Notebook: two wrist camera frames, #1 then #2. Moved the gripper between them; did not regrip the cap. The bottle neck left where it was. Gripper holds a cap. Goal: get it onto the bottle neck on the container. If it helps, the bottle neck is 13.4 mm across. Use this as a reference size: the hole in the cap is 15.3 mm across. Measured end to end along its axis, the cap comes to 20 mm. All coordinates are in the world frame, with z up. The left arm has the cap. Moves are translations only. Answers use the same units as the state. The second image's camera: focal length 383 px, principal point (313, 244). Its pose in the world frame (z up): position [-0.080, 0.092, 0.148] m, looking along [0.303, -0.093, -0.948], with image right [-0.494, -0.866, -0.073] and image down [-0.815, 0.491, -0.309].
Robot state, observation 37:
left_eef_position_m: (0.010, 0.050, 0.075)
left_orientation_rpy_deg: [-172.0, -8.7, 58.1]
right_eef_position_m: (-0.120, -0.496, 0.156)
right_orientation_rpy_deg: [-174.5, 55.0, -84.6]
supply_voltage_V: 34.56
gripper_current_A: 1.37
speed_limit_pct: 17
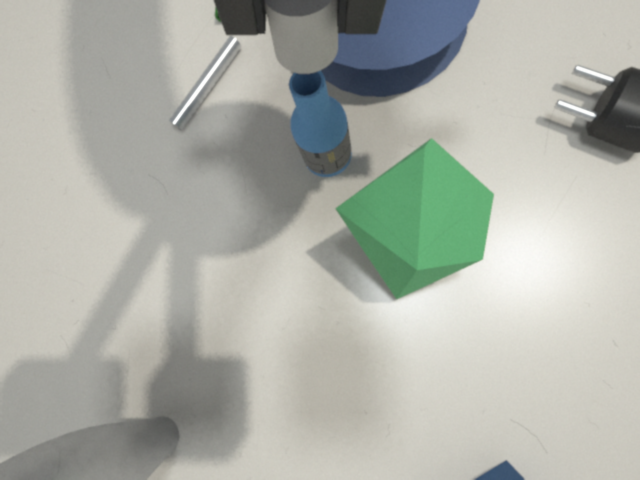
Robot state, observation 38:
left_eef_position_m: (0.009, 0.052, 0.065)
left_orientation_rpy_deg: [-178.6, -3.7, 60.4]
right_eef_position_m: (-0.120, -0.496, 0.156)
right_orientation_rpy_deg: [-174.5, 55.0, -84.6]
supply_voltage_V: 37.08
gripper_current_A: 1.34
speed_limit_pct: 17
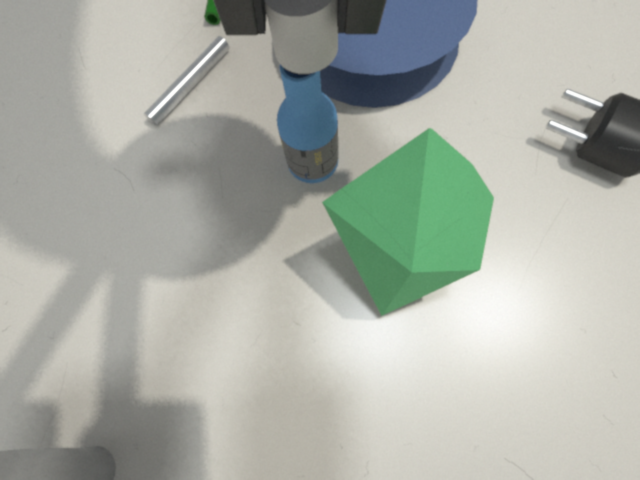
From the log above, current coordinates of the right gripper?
(-0.120, -0.496, 0.156)
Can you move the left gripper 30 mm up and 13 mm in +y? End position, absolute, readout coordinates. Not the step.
(0.009, 0.065, 0.095)
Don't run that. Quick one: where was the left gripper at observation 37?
(0.010, 0.050, 0.075)
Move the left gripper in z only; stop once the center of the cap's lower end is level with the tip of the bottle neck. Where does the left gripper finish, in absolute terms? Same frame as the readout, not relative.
(0.009, 0.052, 0.058)
